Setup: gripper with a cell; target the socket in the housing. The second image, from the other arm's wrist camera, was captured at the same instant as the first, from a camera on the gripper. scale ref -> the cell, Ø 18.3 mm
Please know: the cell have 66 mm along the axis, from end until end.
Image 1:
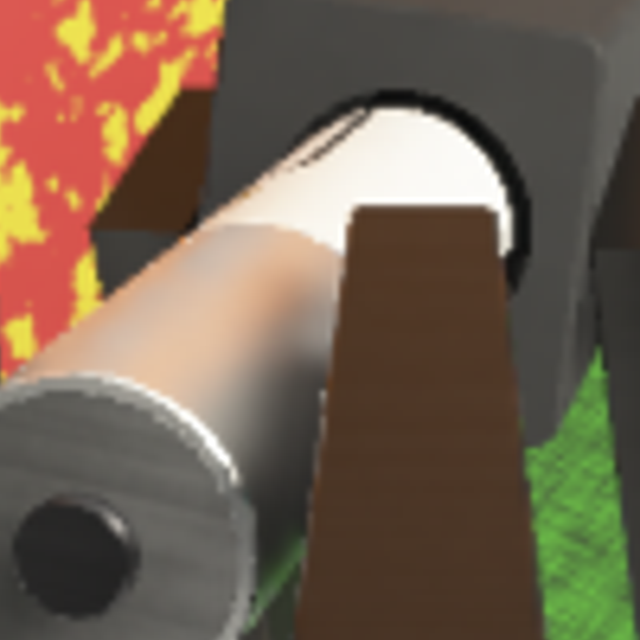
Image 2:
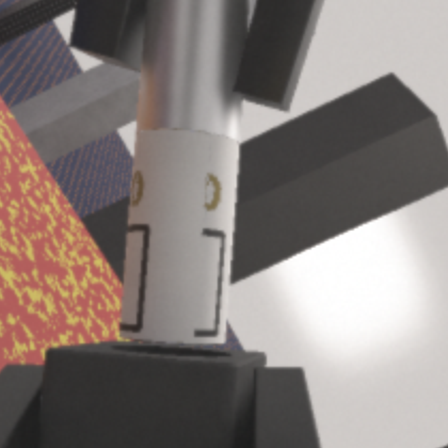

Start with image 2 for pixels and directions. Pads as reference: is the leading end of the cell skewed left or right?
right
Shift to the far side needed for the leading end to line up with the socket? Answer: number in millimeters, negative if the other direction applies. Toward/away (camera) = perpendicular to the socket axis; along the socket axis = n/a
0
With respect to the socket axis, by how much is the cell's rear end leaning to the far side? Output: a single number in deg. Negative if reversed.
0
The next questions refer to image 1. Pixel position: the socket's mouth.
[400, 222]
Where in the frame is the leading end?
[395, 223]
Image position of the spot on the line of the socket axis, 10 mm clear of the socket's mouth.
[368, 256]
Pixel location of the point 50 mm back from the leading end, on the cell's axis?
[181, 446]
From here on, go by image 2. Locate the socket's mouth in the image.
[171, 350]
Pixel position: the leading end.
[172, 341]
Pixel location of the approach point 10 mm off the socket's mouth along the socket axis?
[175, 293]
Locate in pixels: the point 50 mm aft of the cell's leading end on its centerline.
[194, 59]
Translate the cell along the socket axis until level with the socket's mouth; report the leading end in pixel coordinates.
[171, 350]
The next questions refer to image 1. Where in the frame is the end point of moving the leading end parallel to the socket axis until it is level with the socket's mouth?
[400, 217]
